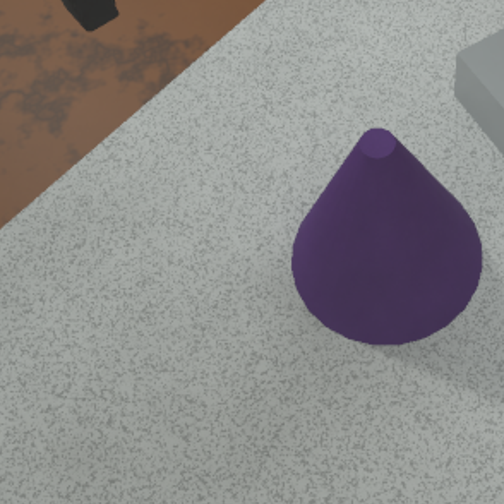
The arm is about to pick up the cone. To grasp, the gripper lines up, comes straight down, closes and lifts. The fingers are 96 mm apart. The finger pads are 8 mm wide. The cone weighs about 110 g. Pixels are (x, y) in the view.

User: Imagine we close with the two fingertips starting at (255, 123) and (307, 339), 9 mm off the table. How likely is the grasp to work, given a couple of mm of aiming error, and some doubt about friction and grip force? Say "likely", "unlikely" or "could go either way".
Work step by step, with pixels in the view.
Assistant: Way in: clear.
The fingers overlap it by 1 mm from their tips.
They only catch its edge, so the first finger pushes it aside.
Answer: unlikely
